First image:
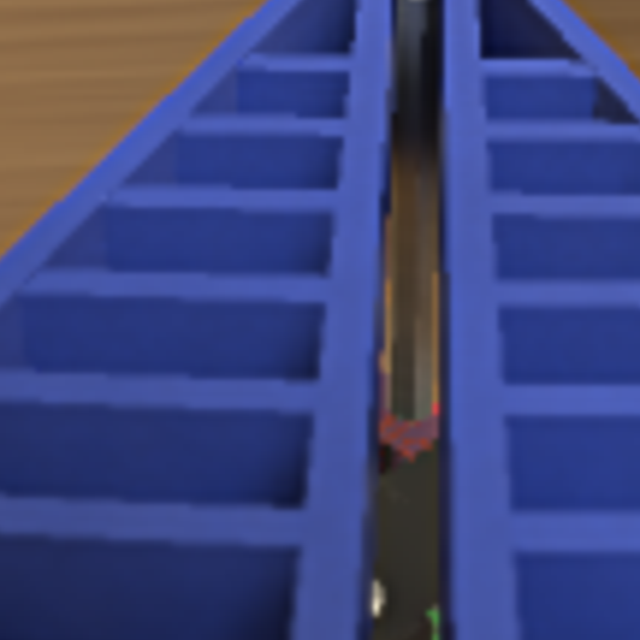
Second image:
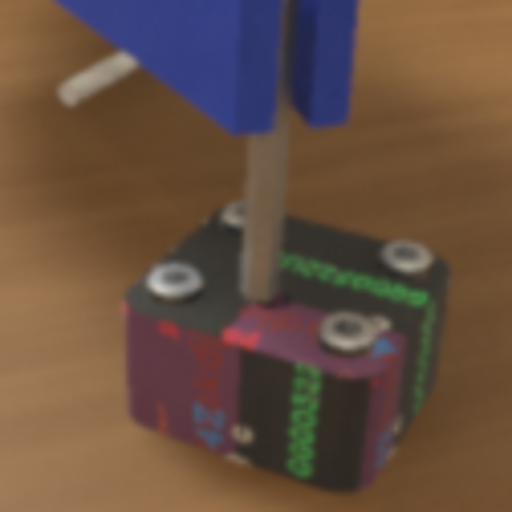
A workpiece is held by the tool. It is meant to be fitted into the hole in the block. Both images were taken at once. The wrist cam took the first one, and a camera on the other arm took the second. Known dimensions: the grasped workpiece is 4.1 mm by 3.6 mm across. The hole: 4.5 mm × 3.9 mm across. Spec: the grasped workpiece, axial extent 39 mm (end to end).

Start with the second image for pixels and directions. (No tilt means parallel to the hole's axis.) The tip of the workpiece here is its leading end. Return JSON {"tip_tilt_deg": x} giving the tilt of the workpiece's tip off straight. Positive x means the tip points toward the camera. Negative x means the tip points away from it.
{"tip_tilt_deg": -4}

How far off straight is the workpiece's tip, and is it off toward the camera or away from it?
4°, away from the camera

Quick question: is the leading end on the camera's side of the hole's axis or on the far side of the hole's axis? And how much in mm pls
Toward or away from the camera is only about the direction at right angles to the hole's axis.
4 mm to the camera's side

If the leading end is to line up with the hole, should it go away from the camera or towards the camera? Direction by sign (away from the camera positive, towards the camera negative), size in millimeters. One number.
+4

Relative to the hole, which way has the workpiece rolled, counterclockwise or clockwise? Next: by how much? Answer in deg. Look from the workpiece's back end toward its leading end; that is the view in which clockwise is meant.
Hard to tell from this view: somewhere between 11° clockwise and 30° counterclockwise. A closer look or another angle would help.
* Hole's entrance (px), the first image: x=378, y=458
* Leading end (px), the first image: x=410, y=411
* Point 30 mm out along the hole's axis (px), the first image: x=380, y=160
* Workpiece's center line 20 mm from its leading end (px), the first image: x=414, y=208
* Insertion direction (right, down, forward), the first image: [-0.02, 0.87, 0.48]
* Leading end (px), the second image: x=258, y=293
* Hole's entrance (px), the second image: x=272, y=300
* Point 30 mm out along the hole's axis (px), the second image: x=282, y=54
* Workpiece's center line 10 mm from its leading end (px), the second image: x=264, y=217
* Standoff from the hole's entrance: 3 mm
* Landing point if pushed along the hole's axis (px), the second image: x=258, y=316
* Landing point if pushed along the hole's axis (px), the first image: x=410, y=437
